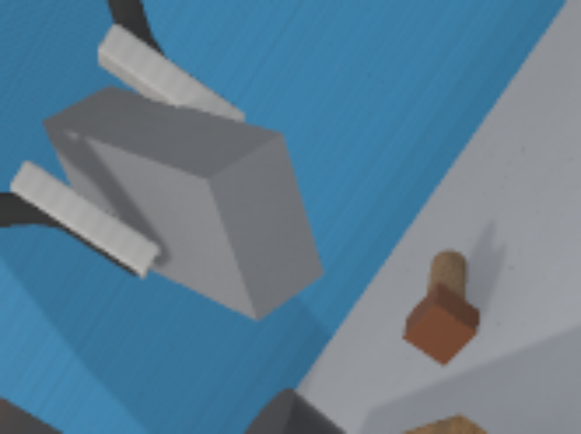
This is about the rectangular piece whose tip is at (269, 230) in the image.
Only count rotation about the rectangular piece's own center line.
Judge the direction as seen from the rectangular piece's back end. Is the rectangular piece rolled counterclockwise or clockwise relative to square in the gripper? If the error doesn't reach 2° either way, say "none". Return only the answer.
Counterclockwise
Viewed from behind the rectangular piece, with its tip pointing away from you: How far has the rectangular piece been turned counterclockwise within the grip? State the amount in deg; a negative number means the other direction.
28
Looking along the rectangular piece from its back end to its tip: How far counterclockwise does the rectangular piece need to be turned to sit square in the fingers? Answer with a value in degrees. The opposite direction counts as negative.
-28
